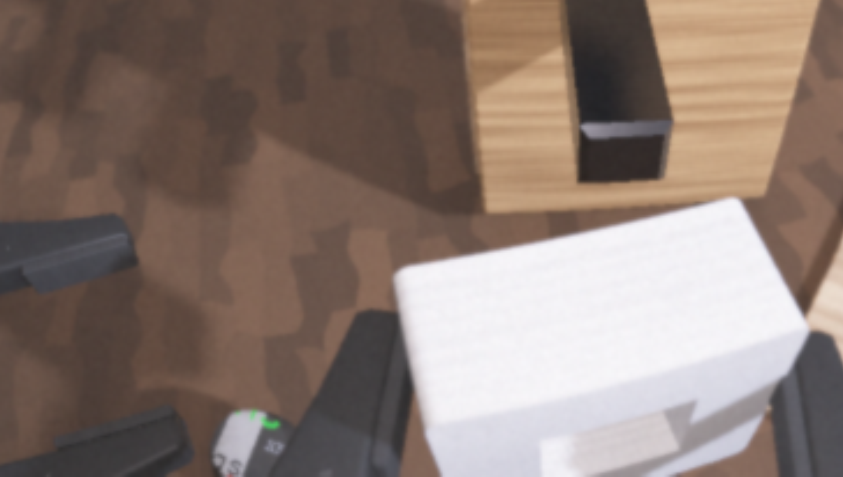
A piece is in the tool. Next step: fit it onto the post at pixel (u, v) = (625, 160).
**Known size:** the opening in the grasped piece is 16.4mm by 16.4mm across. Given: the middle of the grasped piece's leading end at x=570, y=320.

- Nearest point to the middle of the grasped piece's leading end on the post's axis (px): x=658, y=350

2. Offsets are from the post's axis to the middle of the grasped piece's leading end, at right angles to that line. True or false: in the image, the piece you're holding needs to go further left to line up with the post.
False

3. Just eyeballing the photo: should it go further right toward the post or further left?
It should go further right.

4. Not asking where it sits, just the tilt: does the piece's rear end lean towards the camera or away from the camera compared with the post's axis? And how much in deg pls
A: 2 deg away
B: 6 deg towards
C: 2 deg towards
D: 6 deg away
A

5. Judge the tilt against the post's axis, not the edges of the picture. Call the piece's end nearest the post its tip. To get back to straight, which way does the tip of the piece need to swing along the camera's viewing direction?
Away from the camera

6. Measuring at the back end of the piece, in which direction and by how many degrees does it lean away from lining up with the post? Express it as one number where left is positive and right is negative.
-11°
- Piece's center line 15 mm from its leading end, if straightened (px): x=584, y=436

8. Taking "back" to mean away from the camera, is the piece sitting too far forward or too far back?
too far forward

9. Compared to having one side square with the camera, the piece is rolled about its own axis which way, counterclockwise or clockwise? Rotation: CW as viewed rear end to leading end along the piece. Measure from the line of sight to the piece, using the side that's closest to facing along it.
Clockwise
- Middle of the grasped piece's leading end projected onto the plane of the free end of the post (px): x=551, y=118
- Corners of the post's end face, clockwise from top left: x=589, y=138, x=665, y=134, x=658, y=180, x=587, y=184
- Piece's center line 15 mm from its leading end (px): x=611, y=432
